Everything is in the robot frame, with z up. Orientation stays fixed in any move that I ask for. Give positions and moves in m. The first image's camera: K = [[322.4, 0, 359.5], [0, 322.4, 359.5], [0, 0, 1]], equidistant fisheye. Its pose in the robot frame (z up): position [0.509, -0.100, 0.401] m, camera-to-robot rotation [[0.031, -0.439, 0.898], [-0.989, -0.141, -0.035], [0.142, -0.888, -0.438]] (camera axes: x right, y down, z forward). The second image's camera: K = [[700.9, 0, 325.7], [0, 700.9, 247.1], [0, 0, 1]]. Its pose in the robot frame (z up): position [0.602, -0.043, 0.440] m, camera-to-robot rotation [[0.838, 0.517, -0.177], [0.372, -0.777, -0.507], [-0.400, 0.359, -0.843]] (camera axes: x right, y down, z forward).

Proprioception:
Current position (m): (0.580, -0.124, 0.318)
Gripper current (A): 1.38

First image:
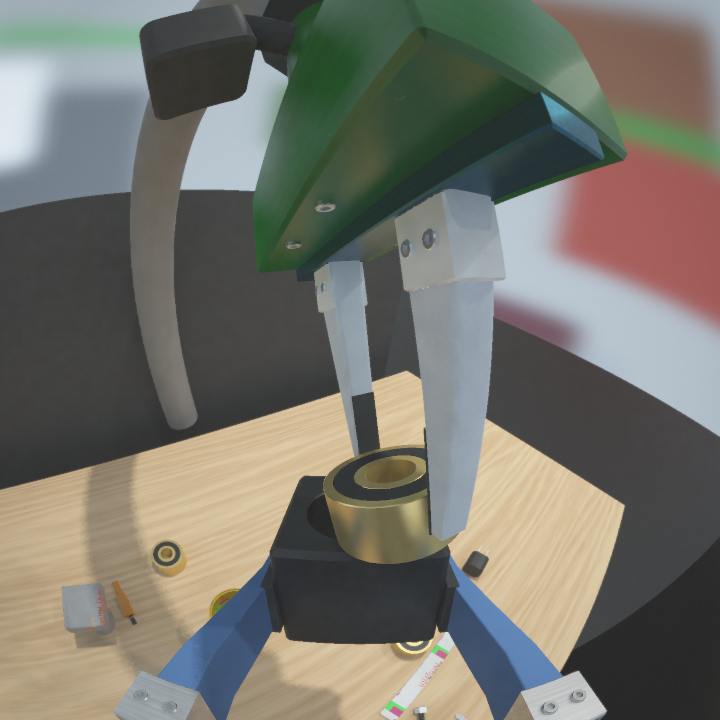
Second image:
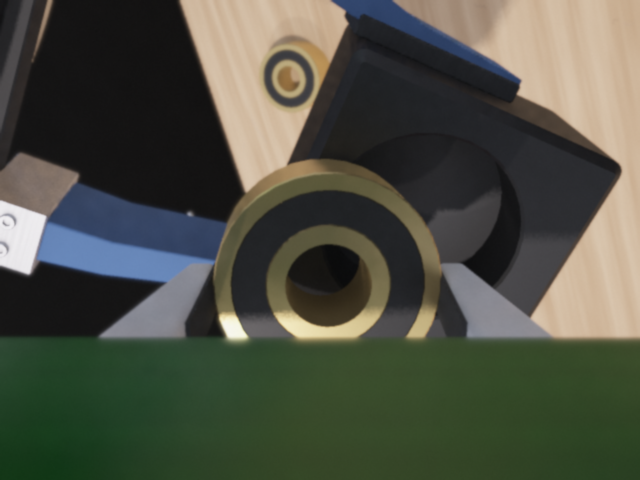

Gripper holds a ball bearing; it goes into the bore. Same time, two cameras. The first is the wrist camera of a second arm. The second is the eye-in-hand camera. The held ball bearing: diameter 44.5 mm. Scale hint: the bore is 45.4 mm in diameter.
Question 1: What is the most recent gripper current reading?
1.38 A
